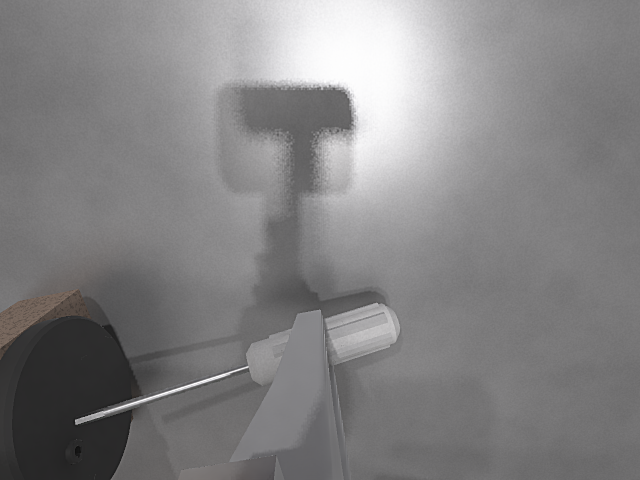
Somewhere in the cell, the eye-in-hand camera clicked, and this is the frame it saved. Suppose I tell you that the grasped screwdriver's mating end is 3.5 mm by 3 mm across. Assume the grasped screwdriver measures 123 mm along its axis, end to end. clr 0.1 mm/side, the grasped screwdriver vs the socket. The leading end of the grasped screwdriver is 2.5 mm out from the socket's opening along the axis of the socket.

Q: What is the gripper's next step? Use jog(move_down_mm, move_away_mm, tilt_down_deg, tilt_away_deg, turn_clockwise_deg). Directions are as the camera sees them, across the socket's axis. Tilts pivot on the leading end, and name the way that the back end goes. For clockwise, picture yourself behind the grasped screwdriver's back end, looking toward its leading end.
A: jog(9.9, 5.1, 8, -11, 4)
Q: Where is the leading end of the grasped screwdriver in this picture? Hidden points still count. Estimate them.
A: (76, 421)
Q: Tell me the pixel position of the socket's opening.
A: (78, 451)
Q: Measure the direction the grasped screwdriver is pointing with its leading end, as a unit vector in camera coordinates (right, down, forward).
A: [-0.95, 0.26, -0.16]
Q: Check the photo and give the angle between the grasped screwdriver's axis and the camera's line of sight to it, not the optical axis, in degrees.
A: 66°
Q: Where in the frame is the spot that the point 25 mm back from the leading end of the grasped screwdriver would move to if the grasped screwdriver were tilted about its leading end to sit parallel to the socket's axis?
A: (143, 409)
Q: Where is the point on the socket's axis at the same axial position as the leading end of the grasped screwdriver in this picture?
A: (85, 449)
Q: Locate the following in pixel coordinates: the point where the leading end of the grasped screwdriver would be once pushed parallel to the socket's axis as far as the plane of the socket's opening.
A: (70, 422)
